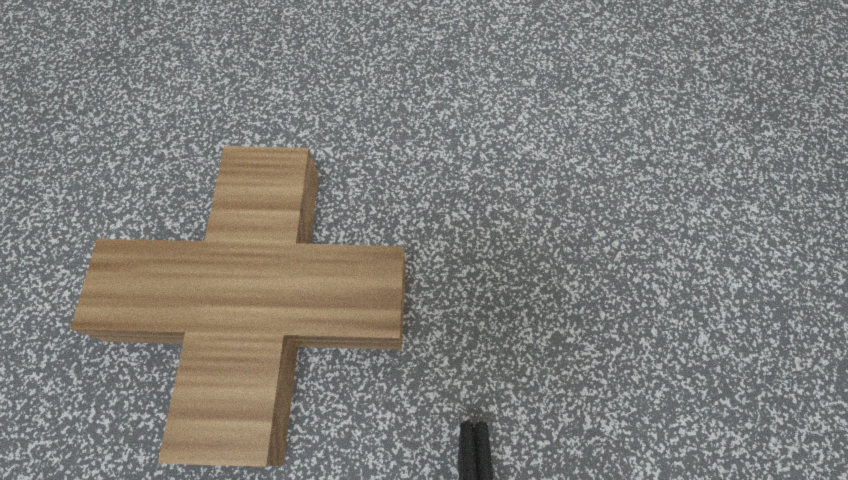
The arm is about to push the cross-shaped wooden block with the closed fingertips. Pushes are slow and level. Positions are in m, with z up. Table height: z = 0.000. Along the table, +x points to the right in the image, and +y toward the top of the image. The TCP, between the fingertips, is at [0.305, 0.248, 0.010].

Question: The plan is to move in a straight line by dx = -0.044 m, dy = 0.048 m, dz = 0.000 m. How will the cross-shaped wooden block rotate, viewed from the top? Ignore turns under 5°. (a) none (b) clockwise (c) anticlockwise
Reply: c
